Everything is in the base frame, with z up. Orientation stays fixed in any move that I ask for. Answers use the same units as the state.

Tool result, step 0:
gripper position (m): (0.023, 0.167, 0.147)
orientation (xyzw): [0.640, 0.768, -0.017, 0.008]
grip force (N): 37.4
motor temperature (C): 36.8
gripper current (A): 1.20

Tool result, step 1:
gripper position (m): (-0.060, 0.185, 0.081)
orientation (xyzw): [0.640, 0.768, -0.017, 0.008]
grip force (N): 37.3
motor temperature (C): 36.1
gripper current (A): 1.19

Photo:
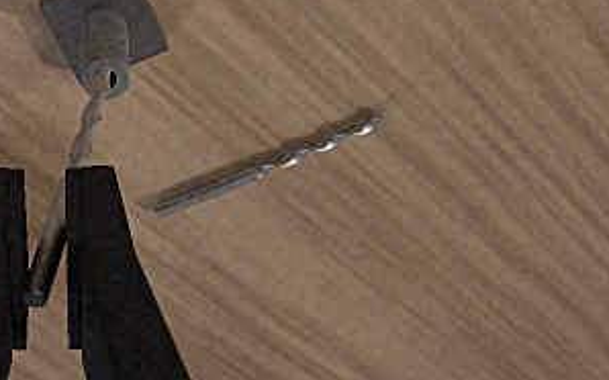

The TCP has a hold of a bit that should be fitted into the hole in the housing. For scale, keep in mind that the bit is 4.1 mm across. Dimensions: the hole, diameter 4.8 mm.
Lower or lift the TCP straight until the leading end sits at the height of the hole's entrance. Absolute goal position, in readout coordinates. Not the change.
(-0.060, 0.185, 0.077)
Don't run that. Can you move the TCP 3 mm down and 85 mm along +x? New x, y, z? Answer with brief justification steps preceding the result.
Now at (-0.060, 0.185, 0.081)
Move by (0.085, 0.000, -0.003)
x: -0.060 + 0.085 = 0.025
y: 0.185 + 0.000 = 0.185
z: 0.081 - 0.003 = 0.078
Answer: (0.025, 0.185, 0.078)
